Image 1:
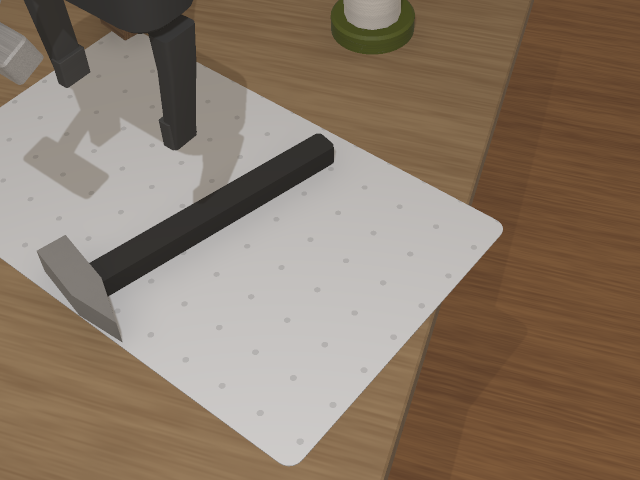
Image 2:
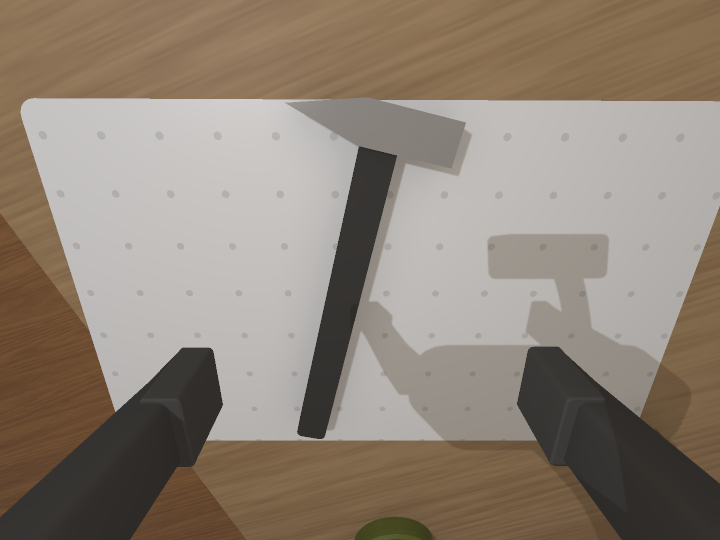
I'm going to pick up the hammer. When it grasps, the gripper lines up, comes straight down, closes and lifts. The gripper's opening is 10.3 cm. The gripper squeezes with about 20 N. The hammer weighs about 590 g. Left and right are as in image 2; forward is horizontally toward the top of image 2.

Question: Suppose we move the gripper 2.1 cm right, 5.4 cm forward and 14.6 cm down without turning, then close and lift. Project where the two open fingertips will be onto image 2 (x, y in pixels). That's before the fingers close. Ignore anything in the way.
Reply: (318, 165) and (474, 165)

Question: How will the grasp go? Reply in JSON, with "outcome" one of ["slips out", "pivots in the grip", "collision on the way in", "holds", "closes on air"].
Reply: {"outcome": "holds"}
